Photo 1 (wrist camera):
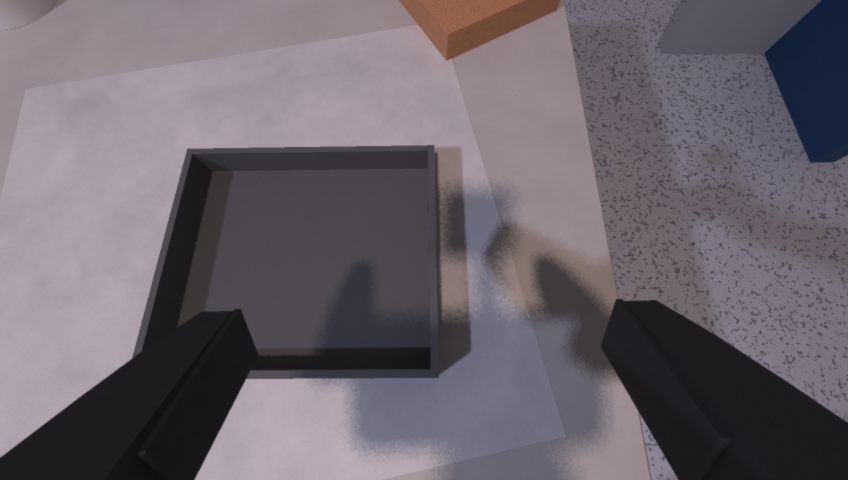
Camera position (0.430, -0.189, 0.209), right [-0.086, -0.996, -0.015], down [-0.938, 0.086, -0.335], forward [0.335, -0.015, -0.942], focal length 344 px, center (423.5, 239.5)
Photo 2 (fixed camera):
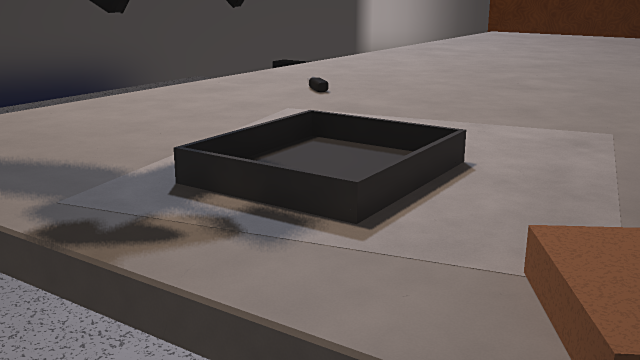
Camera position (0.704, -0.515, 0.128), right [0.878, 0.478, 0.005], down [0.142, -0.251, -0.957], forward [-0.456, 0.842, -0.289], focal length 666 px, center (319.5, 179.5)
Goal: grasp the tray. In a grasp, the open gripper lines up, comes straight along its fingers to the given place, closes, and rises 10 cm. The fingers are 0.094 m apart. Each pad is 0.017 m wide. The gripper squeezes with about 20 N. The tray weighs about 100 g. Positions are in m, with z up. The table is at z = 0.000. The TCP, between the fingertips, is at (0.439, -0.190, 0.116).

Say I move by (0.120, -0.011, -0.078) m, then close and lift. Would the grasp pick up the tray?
No
